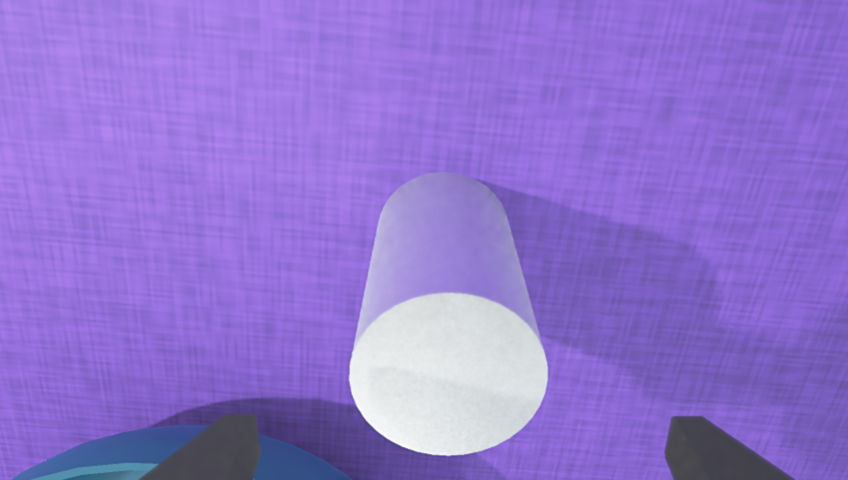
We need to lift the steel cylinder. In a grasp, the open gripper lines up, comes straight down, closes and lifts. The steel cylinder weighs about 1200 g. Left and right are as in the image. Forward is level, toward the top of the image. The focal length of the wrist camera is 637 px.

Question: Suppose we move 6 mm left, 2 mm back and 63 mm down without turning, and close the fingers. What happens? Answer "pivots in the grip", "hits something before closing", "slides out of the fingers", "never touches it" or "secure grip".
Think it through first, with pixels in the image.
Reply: Open fingertips: (293, 286) and (572, 287)
Their height above the table: 50 mm
Way in: clear.
The fingers overlap it by 35 mm from their tips.
Width at the pads: 47 mm
Once gripped, the pads press on it head-on.
Weight: about 1200 g
Center of mass: (445, 292), 6 mm horizontally from the middle of where it's gripped
The pads can hold that.
Answer: secure grip
